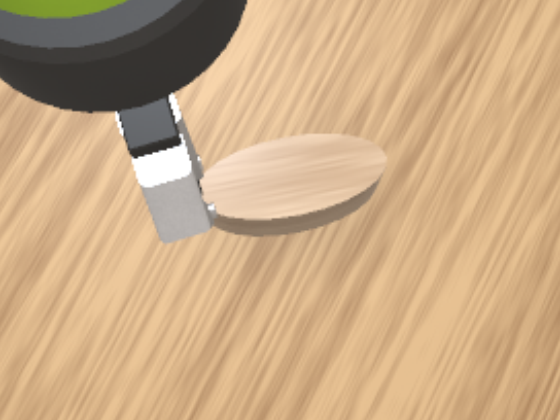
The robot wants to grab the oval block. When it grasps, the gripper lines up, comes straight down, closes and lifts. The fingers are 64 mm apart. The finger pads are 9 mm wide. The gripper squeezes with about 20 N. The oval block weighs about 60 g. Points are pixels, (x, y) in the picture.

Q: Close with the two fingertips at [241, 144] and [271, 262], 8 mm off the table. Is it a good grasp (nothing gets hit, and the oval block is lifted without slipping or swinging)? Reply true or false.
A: true
